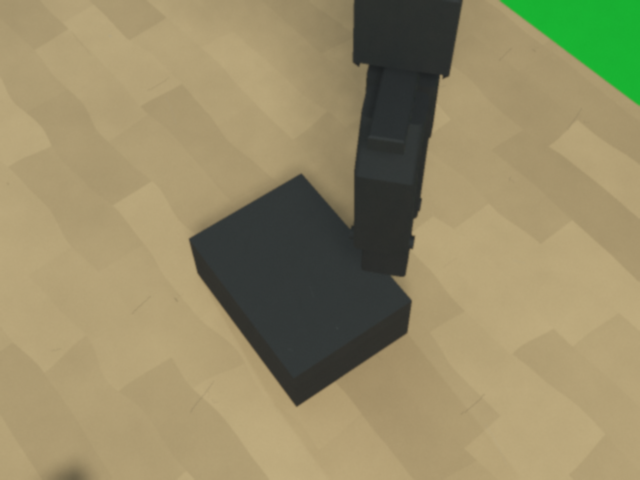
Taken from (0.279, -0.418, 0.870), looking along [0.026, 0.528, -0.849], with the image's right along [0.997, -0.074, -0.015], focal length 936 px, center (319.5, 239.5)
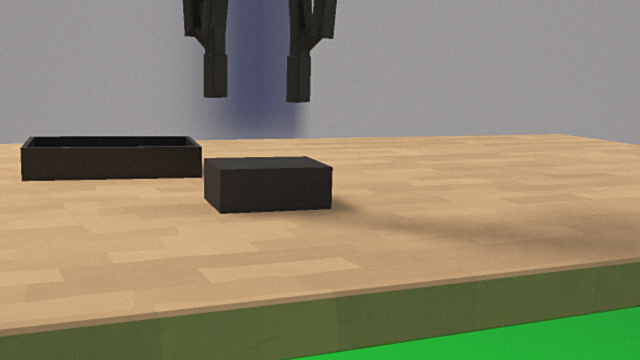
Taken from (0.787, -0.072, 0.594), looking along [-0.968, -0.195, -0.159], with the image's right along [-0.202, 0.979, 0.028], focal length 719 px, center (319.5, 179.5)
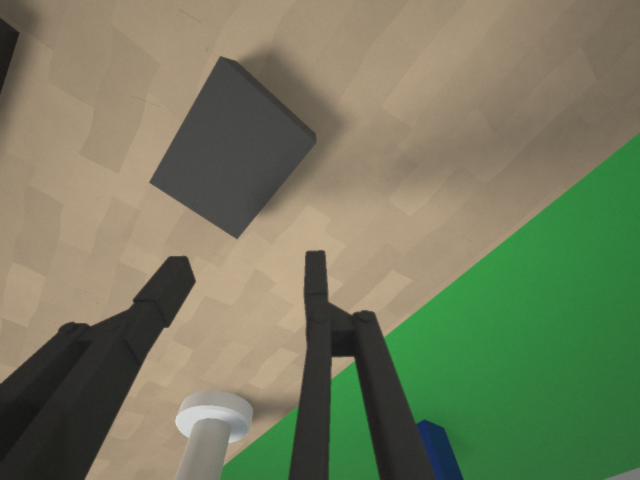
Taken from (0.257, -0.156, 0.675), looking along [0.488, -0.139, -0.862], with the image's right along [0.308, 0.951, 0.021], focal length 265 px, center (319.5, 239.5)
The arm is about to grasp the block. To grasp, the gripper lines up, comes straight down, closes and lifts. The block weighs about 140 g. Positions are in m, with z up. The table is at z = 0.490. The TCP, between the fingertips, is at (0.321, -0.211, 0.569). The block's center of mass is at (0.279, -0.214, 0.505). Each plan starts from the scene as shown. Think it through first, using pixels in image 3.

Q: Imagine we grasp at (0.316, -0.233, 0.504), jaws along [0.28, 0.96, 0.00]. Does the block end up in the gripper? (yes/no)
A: Open fingertips: (197, 216) and (276, 213)
Their height above the table: 0.014 m
Way in: clear.
The fingers overlap it by 0.017 m from their tips.
They meet a corner or a slope.
That's too steep for friction to hold.
Answer: no

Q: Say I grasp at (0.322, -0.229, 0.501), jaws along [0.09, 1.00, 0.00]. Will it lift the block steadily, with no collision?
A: Open fingertips: (211, 226) and (284, 210)
Their height above the table: 0.011 m
Way in: clear.
The fingers overlap it by 0.020 m from their tips.
They meet a corner or a slope.
That's too steep for friction to hold.
Answer: No.

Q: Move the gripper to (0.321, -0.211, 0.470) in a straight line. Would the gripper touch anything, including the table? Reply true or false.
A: Path of the gripper's tip: (249, 266) to (274, 194)
Height above the table: 0.079 m to -0.020 m
After 0.049 m, a finger hits the block at (217, 213).
Answer: true

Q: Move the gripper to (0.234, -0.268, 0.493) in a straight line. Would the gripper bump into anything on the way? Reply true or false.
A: Path of the gripper's tip: (249, 266) to (127, 108)
Height above the table: 0.079 m to 0.003 m
After 0.082 m, a finger hits the block at (220, 169).
Answer: true
